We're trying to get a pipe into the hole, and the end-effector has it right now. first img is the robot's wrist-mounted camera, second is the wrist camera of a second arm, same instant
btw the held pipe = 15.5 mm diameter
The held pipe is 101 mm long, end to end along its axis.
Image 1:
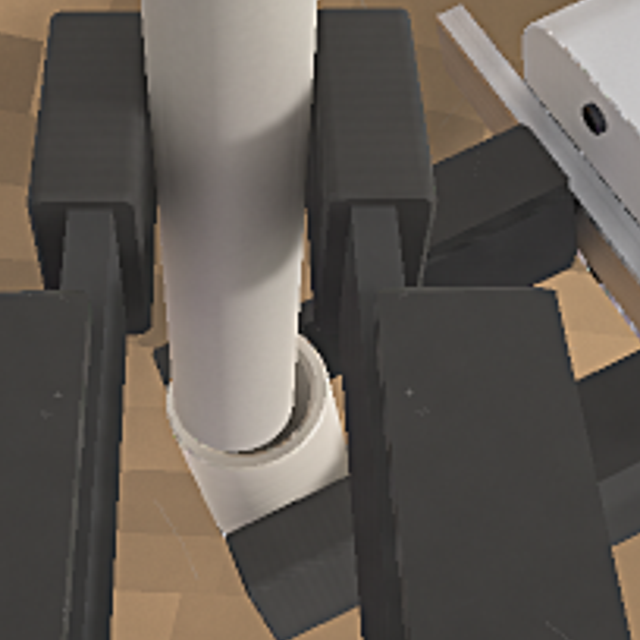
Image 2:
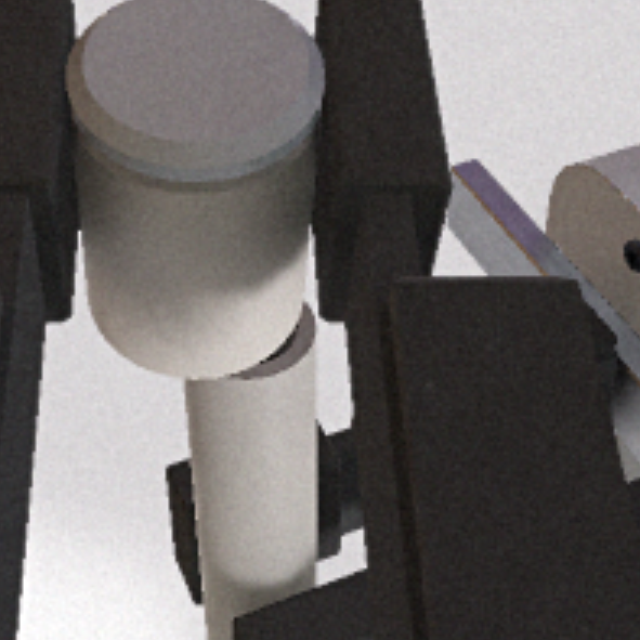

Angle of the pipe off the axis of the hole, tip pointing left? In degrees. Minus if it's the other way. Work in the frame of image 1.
10
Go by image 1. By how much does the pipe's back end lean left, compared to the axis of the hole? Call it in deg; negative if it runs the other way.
-10
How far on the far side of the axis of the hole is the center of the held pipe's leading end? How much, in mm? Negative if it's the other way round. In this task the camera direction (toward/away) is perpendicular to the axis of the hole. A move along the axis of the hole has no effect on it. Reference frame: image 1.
-5.9
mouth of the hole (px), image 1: [246, 391]
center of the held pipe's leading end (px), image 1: [233, 395]
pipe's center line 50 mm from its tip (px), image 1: [230, 144]
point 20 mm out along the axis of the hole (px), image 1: [218, 314]
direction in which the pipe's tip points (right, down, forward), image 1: [0.02, 0.67, 0.74]
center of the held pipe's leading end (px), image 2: [247, 326]
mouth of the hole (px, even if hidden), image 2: [195, 287]
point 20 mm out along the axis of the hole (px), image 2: [195, 389]
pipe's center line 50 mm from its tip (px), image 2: [259, 589]
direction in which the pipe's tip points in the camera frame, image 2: [-0.06, -0.82, -0.57]
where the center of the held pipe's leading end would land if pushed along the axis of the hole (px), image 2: [249, 270]
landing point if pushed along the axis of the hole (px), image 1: [247, 433]
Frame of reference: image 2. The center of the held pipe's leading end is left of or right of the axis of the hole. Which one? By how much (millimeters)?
right, 5.7 mm
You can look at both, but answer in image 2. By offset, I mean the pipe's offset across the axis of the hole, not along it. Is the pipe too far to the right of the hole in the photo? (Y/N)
Y
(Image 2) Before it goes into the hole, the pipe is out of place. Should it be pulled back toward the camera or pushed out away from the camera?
Pulled back
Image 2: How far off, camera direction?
2.4 mm too far from the camera.
